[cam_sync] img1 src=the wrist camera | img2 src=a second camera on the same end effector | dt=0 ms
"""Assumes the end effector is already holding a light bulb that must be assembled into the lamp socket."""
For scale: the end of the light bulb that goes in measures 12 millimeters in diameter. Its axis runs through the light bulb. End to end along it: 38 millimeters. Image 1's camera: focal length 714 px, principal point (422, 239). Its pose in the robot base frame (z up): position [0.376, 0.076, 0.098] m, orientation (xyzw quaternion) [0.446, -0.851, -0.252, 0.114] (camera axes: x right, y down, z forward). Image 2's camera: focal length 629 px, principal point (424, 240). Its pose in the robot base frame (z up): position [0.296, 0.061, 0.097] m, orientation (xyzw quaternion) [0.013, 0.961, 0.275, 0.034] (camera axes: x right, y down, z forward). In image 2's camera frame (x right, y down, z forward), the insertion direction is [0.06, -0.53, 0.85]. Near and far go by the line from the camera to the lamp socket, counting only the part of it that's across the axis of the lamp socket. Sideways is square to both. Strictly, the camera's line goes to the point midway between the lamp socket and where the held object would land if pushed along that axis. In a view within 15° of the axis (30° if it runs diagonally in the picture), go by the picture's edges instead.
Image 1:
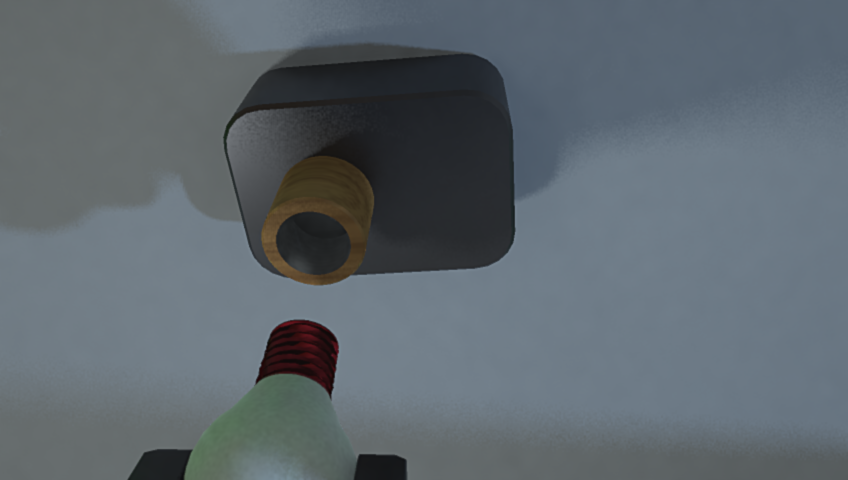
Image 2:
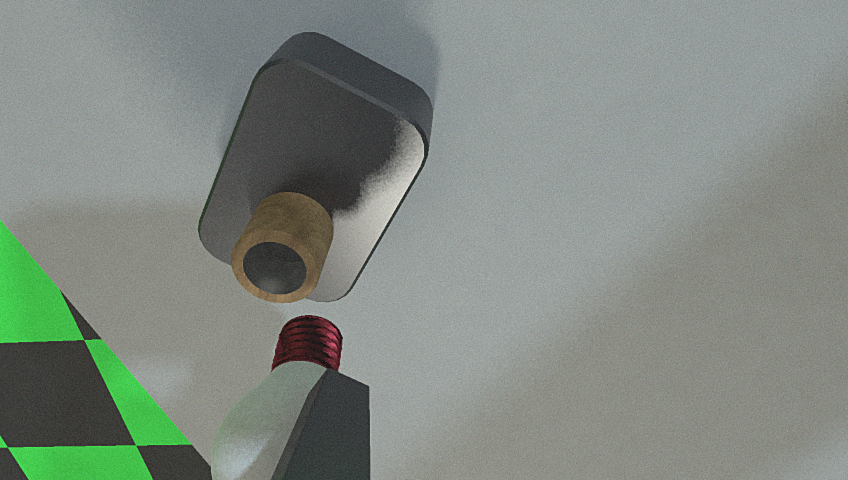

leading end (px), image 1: (304, 343)
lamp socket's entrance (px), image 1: (313, 244)
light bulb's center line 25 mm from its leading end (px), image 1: (274, 475)
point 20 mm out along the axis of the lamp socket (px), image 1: (291, 317)
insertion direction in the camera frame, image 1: [0.03, -0.53, 0.85]
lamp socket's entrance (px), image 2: (274, 268)
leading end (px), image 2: (311, 336)
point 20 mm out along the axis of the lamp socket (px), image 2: (244, 334)
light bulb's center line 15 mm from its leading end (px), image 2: (300, 399)
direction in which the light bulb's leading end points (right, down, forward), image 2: [-0.02, -0.57, 0.82]
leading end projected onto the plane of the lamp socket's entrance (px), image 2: (324, 296)
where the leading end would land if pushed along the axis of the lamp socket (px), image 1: (316, 298)
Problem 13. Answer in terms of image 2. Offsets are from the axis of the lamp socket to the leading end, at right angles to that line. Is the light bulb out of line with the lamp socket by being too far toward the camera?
No
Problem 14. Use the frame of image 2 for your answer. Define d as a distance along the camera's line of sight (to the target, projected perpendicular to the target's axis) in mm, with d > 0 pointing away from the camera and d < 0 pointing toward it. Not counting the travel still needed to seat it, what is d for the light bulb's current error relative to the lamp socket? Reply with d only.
2
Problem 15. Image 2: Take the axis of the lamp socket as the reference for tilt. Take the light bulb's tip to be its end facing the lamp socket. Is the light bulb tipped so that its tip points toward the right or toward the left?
Its tip points toward the left.
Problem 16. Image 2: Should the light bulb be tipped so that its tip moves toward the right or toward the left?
Its tip should move toward the right.
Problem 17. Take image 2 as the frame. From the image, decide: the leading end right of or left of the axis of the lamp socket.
right
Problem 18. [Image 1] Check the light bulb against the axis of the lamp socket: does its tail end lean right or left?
right
